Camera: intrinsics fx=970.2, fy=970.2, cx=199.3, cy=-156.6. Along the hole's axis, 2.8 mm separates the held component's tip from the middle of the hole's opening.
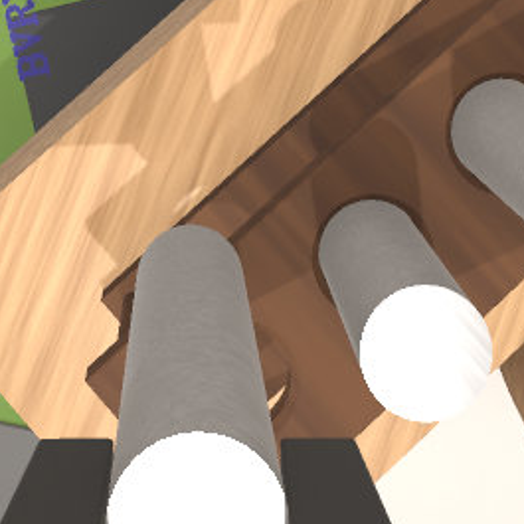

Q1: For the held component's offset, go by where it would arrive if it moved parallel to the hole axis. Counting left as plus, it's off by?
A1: 7.8 mm
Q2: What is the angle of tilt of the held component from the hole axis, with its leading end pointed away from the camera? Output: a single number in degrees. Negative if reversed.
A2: 2
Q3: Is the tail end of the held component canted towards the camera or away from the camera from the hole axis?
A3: Towards
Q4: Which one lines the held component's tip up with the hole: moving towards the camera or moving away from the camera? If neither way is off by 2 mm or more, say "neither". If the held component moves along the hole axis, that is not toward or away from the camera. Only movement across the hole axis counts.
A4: Away
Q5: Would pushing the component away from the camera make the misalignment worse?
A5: No
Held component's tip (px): (190,279)
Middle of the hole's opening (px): (237,383)
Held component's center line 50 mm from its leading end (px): (193,397)
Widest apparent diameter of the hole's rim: 112 px
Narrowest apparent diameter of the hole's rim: 108 px
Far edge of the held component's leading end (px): (194,334)
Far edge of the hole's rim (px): (242,439)
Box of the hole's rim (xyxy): [183, 327, 291, 439]
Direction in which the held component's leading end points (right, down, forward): [-0.02, 0.10, 0.99]
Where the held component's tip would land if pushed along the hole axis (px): (189,274)
